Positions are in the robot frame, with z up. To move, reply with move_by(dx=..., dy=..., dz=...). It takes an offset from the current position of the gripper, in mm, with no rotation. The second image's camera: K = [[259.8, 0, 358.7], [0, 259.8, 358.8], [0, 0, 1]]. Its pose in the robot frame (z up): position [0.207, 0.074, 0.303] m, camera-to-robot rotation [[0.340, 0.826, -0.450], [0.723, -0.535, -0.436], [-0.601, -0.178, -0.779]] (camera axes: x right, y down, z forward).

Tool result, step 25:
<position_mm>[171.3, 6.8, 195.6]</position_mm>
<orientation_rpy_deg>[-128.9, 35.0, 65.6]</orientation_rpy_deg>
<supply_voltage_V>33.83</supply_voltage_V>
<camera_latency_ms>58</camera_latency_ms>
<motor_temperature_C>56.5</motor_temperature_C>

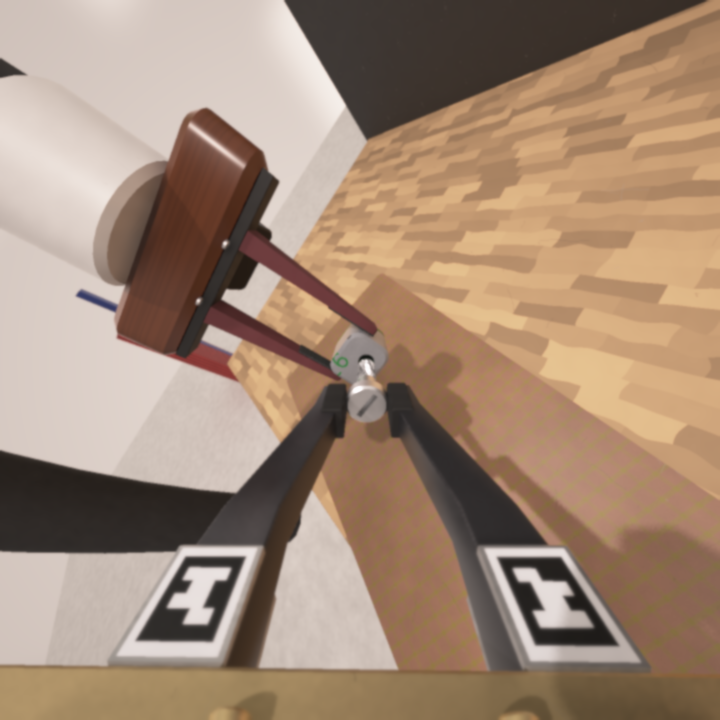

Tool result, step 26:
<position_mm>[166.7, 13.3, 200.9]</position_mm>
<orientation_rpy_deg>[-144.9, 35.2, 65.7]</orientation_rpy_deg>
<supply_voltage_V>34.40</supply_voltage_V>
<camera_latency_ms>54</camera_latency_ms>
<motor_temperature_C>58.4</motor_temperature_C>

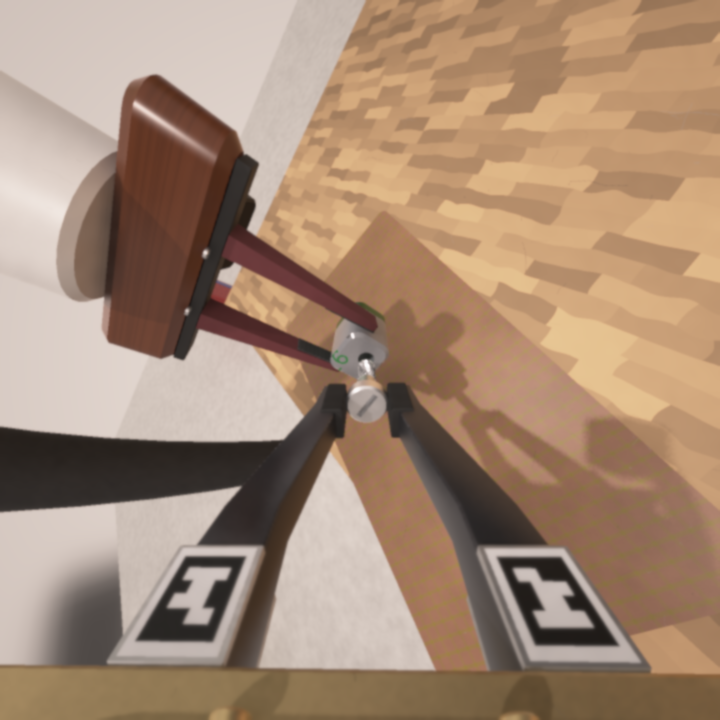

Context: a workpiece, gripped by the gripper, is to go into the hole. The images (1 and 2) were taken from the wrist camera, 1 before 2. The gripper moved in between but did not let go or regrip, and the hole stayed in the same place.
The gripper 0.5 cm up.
move_by(dx=0.0, dy=0.0, dz=5.0)
